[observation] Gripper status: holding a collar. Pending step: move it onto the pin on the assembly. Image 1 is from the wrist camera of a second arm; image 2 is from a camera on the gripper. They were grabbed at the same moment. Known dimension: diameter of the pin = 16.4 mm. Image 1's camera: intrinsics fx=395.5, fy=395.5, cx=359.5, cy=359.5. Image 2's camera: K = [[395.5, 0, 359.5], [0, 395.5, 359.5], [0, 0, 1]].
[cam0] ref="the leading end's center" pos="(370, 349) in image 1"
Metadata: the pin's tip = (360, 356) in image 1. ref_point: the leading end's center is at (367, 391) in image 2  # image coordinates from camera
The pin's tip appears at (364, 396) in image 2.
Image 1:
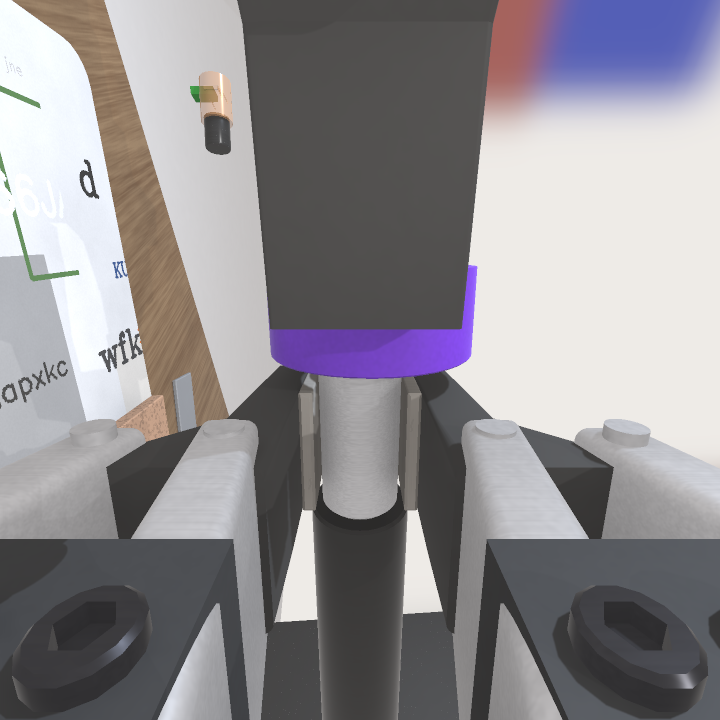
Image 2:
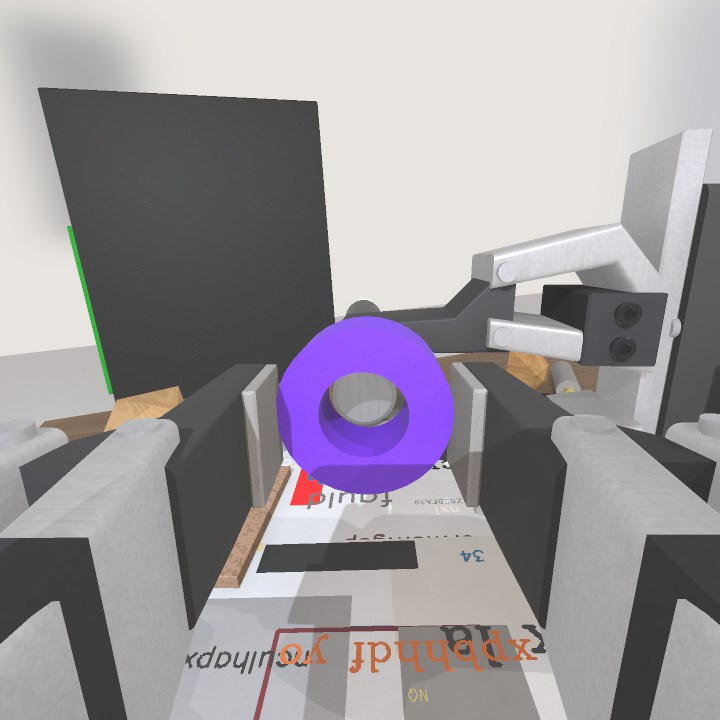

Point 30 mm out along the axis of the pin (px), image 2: (365, 453)
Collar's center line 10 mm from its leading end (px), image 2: (364, 406)
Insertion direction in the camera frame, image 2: [0.01, -0.25, 0.97]
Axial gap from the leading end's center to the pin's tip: 1.6 mm
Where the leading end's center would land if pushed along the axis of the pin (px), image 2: (367, 389)
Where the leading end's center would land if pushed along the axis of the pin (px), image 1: (370, 357)
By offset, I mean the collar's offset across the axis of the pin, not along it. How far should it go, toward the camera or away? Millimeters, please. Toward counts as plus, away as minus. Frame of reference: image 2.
-2.0 mm
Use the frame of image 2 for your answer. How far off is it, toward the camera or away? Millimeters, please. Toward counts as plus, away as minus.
+2.0 mm
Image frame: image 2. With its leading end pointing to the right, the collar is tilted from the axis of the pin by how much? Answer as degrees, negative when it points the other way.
4
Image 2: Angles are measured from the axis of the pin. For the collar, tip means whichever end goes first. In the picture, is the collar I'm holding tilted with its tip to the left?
No
